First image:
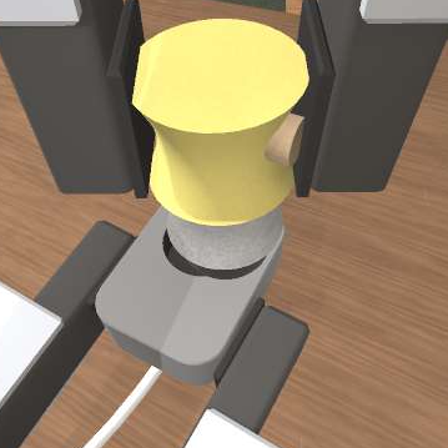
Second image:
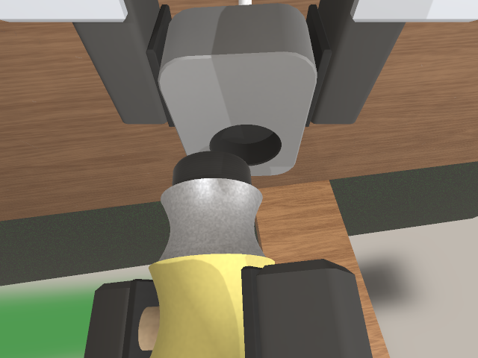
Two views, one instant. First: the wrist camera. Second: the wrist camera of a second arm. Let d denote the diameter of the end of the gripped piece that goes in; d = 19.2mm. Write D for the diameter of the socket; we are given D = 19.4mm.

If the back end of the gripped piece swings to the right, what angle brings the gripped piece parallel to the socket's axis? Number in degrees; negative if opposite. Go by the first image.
2

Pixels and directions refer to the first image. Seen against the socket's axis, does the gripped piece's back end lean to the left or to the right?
left

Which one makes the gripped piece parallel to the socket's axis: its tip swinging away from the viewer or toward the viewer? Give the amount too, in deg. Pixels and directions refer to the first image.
away, 2°

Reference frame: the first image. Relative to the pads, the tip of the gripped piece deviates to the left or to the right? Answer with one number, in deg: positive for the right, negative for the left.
2

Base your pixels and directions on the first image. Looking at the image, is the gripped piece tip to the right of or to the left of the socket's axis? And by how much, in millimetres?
right, 5.3 mm

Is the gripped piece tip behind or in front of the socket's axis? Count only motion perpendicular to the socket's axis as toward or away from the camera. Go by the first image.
in front
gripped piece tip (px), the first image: [226, 244]
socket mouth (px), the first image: [203, 241]
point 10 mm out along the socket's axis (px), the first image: [201, 216]
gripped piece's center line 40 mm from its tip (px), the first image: [217, 83]
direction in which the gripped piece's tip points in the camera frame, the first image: [0.04, 0.52, 0.85]
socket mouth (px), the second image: [245, 147]
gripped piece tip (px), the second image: [212, 171]
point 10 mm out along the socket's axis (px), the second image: [245, 179]
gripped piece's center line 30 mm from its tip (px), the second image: [213, 301]
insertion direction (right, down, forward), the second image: [0.00, -0.88, 0.47]
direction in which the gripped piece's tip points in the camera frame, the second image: [-0.06, -0.88, 0.47]
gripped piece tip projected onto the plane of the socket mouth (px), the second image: [213, 140]
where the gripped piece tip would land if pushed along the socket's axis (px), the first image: [225, 266]
